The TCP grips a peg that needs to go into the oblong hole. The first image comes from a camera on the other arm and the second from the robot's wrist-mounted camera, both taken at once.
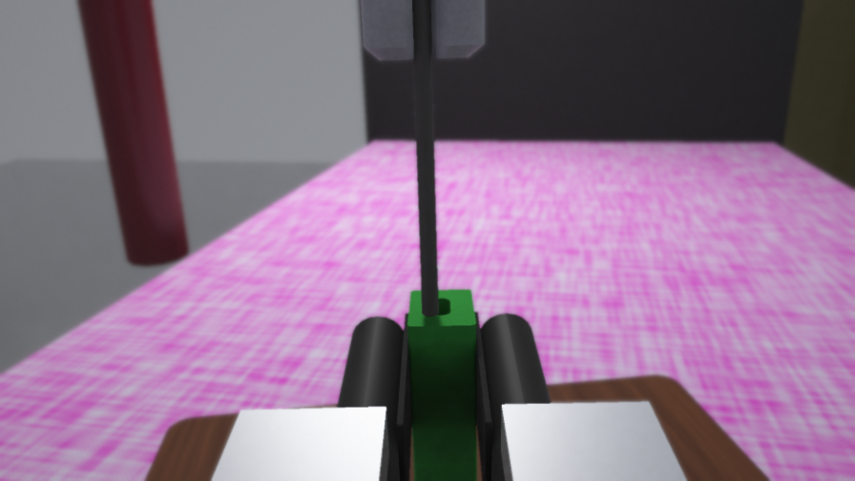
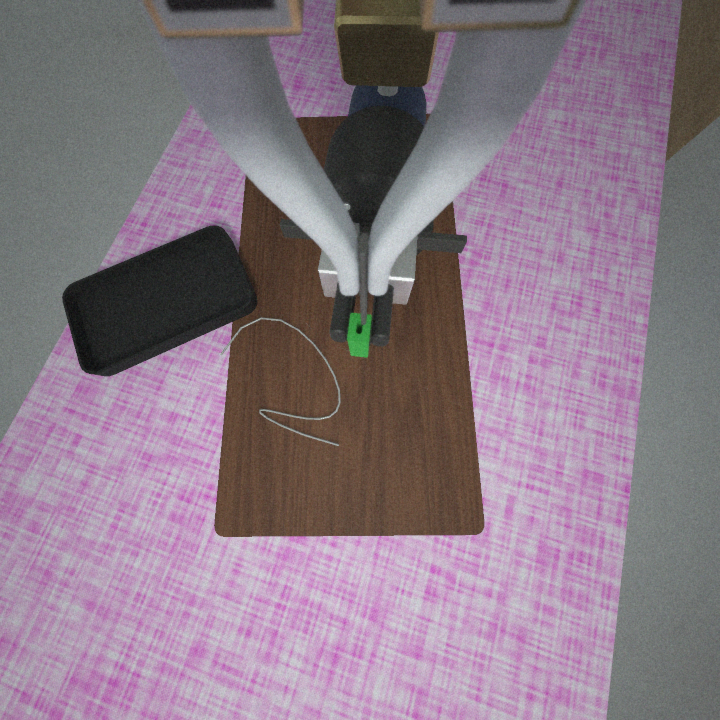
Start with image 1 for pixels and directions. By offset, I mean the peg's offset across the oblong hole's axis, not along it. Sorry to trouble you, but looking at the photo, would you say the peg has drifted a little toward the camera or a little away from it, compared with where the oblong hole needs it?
toward
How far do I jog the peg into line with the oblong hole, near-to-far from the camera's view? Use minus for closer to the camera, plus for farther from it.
+4.8 mm
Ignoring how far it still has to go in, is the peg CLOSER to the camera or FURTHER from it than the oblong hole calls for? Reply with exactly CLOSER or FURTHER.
CLOSER
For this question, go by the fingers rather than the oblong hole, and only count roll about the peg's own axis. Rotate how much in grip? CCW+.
+6.0°
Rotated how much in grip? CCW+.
-6.0°
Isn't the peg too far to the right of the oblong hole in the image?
No
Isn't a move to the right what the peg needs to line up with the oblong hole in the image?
Yes
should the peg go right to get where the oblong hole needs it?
yes
